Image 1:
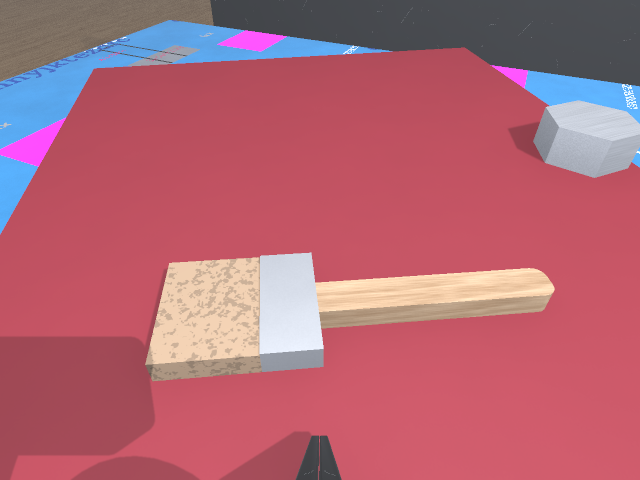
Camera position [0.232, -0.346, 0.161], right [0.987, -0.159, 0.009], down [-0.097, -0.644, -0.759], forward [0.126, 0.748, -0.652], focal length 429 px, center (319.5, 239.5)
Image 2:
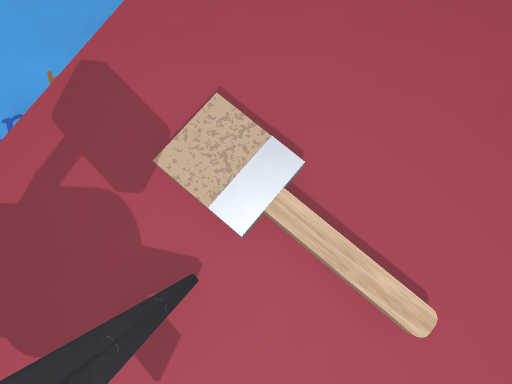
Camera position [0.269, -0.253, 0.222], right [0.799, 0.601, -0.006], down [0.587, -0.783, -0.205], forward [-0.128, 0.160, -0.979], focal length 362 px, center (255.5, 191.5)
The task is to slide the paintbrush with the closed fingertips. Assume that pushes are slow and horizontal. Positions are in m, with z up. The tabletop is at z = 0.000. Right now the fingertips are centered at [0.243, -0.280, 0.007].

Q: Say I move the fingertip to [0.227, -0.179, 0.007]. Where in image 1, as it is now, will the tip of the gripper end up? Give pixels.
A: [257, 258]

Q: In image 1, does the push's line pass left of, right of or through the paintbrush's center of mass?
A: Left of it

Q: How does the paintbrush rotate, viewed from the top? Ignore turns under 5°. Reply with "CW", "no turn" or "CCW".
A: CW

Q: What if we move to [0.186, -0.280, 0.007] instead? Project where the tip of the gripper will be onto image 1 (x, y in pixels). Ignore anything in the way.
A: [150, 474]

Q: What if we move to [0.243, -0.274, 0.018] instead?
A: [316, 415]

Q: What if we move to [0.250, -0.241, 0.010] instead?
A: [319, 346]

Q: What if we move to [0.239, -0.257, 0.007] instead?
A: [297, 390]

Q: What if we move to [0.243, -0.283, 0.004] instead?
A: [320, 459]
